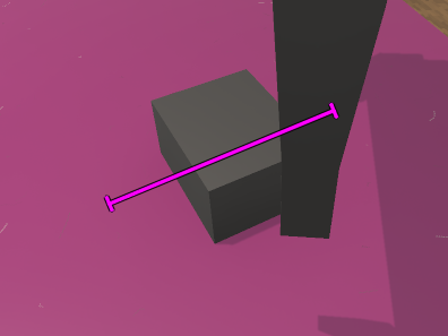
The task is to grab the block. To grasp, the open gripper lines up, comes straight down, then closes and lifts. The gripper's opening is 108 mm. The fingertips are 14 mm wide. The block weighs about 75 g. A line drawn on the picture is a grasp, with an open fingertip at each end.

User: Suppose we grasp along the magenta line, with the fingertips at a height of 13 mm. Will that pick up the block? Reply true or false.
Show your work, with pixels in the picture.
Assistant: Open fingertips: (109, 203) and (333, 110)
Way in: clear.
The fingers overlap it by 18 mm from their tips.
Width at the pads: 46 mm
Once gripped, the pads press on it head-on.
Weight: about 75 g
Center of mass: (231, 149), 1 mm horizontally from the middle of where it's gripped
The pads can hold that.
Answer: true
